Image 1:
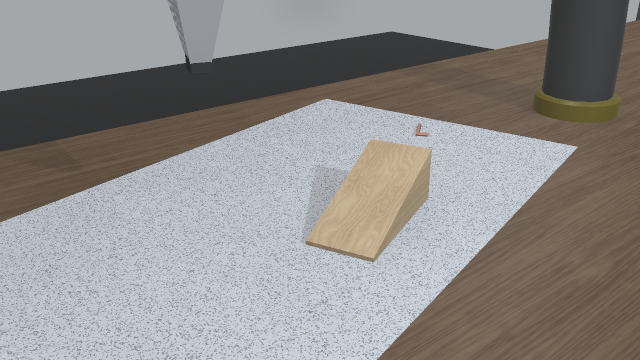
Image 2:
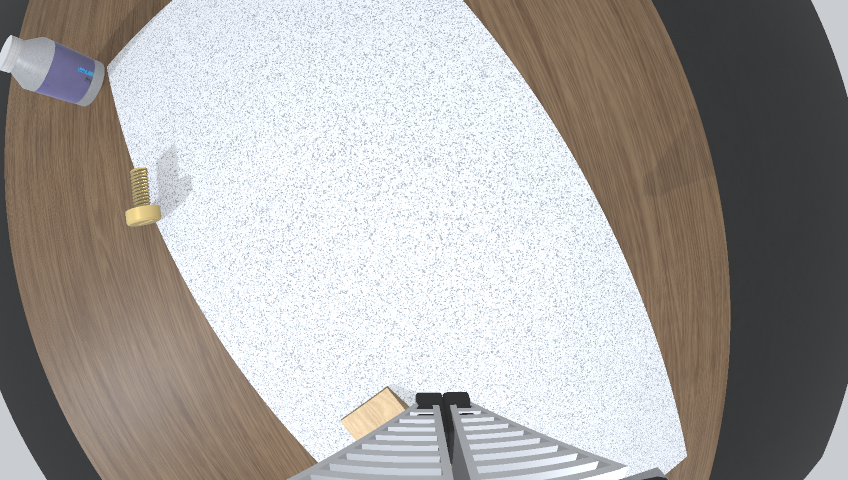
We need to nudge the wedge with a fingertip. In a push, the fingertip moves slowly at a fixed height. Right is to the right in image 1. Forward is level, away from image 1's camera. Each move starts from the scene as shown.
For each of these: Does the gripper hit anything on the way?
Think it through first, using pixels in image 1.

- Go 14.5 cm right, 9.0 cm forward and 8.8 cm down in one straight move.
Path of the gripper's tip: (199, 71) to (412, 153)
Height above the table: 11.5 cm to 2.6 cm
After 16.2 cm, a finger hits the wedge at (375, 140).
Answer: Yes.

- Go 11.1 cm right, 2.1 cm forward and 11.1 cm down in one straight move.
Path of the gripper's tip: (199, 71) to (377, 217)
Height above the table: 11.5 cm to 0.4 cm
After 13.5 cm, a finger hits the wedge at (357, 192).
Answer: Yes.
